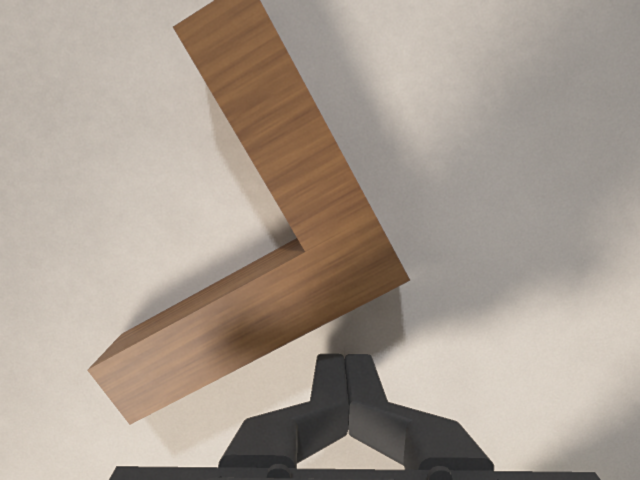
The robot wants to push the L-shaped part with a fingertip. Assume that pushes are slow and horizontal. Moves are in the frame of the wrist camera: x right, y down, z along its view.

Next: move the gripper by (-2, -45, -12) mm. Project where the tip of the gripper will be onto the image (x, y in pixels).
(338, 234)

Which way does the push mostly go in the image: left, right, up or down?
up

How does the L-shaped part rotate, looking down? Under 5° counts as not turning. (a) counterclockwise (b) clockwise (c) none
a
